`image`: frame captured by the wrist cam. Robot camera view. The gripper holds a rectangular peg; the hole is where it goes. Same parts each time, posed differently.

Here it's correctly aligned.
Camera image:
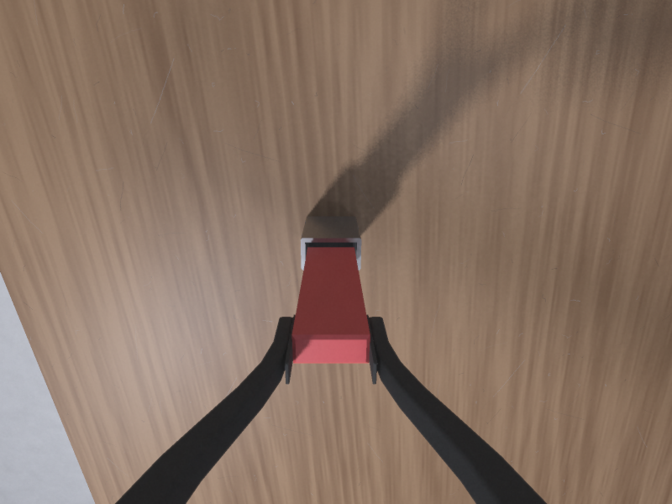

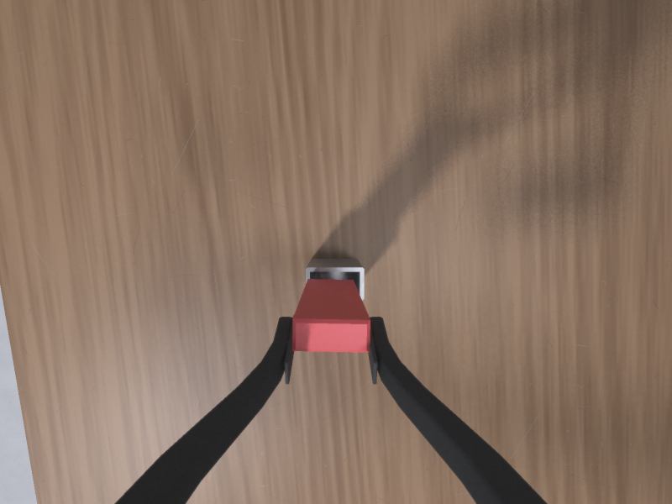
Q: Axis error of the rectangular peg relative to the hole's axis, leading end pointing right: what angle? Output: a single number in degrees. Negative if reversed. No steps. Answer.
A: 0
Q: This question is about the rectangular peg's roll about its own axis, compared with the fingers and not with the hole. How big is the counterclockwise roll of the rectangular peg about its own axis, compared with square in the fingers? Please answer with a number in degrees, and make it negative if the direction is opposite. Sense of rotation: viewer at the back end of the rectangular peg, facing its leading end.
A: -1
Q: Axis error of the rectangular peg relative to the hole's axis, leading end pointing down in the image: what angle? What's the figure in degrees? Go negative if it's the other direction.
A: 1
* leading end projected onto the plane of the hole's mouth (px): (330, 287)
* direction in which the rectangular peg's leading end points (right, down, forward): [0.00, -0.09, 1.00]

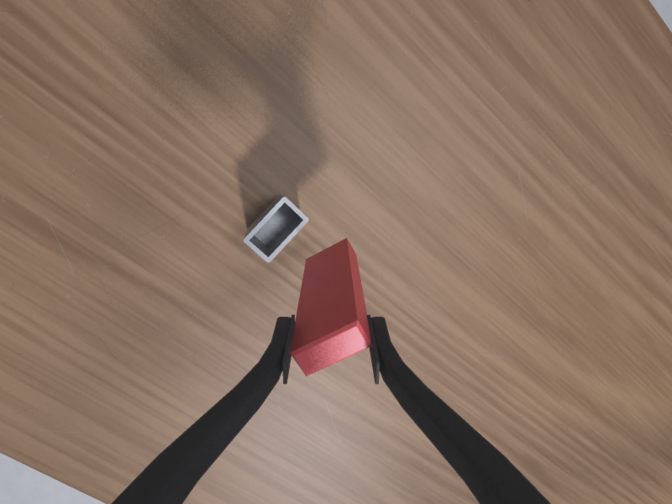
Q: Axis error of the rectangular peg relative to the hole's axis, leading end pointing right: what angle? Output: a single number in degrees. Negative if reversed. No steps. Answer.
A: 10
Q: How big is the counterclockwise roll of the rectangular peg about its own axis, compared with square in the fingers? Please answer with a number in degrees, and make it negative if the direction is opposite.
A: 29
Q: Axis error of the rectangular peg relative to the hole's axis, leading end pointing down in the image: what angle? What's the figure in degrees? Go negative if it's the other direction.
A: -9
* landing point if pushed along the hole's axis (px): (328, 253)
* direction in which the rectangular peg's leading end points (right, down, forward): [0.00, -0.35, 0.94]

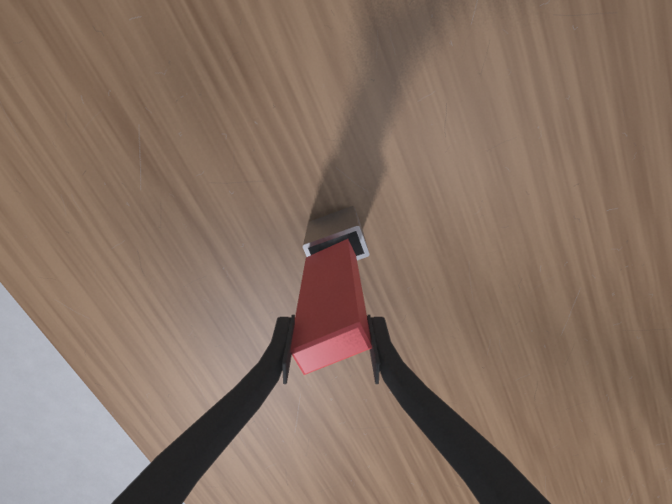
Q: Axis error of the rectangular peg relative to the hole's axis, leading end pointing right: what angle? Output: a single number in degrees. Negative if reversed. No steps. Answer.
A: 0
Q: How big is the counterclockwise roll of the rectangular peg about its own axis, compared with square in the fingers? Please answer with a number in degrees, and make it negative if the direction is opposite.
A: 25
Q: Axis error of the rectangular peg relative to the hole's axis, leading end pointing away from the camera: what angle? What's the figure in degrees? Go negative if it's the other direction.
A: 0
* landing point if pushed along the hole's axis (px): (330, 253)
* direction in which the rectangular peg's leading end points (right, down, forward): [0.00, -0.35, 0.94]

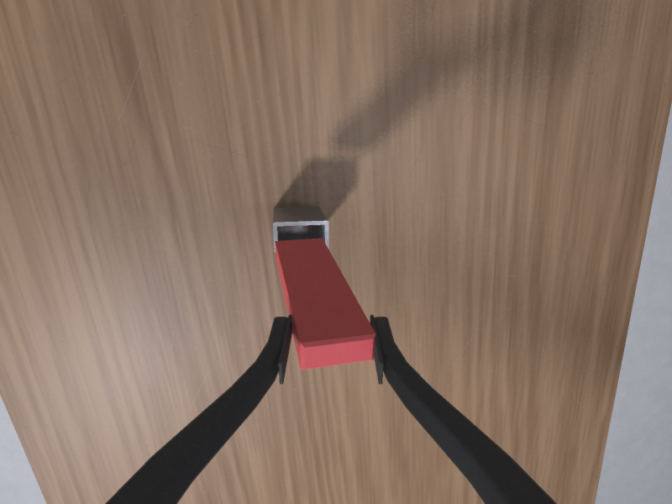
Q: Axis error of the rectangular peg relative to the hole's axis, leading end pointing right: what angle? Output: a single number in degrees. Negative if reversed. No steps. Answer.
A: -5
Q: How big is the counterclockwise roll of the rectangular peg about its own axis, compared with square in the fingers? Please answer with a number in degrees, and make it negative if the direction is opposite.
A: -1
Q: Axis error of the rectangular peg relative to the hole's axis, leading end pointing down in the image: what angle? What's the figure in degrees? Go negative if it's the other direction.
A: -7
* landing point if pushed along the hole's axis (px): (296, 236)
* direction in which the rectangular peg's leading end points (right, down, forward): [-0.22, -0.41, 0.89]
